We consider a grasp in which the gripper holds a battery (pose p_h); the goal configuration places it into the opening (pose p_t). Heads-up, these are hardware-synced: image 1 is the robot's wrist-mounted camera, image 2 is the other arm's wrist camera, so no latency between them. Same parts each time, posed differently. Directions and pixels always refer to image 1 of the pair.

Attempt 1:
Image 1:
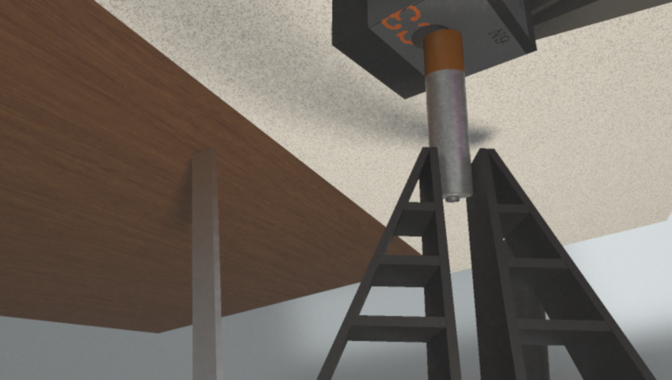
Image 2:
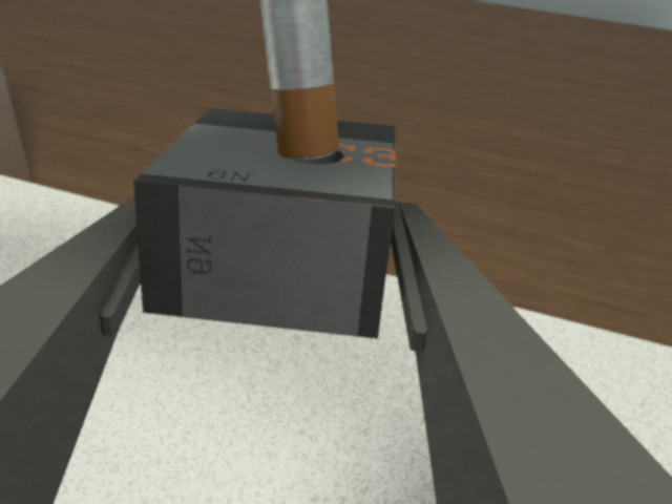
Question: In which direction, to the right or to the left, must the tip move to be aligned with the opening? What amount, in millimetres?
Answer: Left, 2.9 mm
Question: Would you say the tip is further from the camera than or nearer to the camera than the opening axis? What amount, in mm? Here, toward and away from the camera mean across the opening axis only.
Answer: Nearer, 0.9 mm
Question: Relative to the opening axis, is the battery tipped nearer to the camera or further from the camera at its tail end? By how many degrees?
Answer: Further, 11°
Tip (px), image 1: (442, 37)
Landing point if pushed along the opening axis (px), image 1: (441, 33)

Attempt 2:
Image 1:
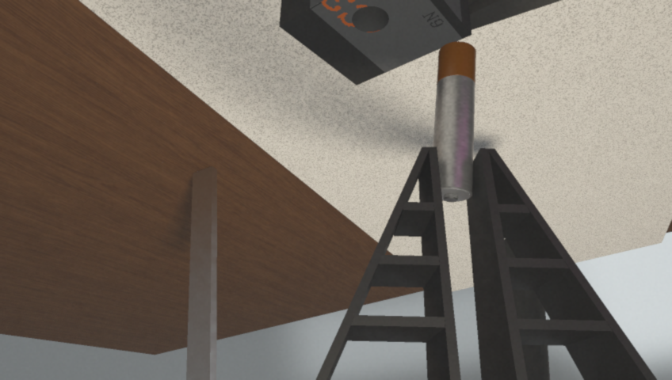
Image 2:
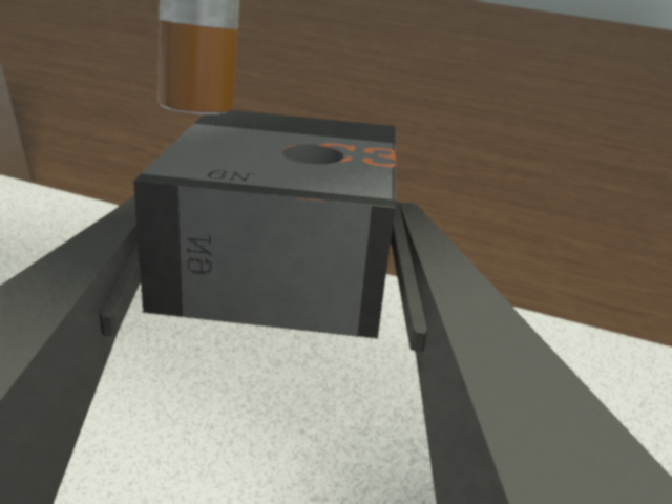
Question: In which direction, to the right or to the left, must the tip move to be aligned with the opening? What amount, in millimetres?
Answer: Left, 24.6 mm
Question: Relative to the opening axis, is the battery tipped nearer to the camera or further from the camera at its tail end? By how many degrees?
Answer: Further, 1°
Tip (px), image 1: (457, 52)
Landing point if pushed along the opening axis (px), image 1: (454, 20)
